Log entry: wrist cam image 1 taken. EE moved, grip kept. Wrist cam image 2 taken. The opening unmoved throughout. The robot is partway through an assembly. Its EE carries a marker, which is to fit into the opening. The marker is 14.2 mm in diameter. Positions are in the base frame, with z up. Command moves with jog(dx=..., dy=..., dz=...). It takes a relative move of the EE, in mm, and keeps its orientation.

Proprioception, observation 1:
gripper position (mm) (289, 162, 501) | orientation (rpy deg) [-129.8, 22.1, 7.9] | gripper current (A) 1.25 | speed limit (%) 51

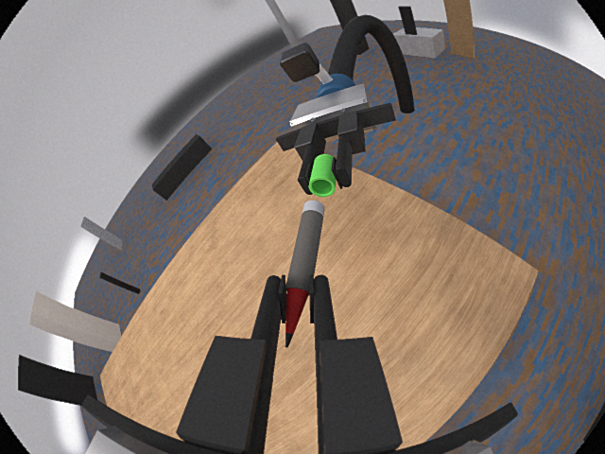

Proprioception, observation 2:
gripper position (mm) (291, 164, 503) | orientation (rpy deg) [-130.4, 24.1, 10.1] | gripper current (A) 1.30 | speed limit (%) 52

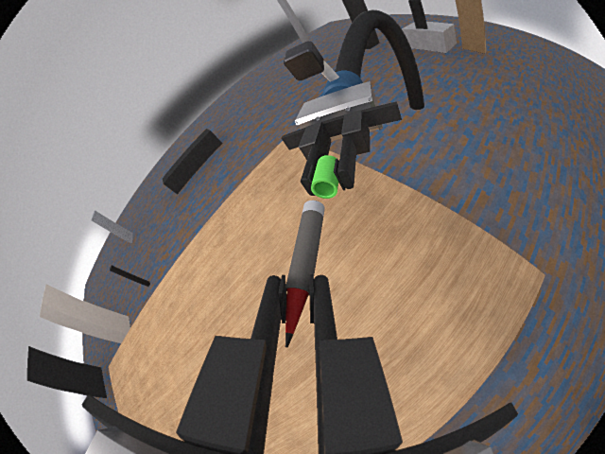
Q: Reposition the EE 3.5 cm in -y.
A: jog(dx=0, dy=-35, dz=0)
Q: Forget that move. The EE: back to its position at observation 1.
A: jog(dx=-2, dy=-2, dz=-2)
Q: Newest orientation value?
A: [-130.4, 24.1, 10.1]
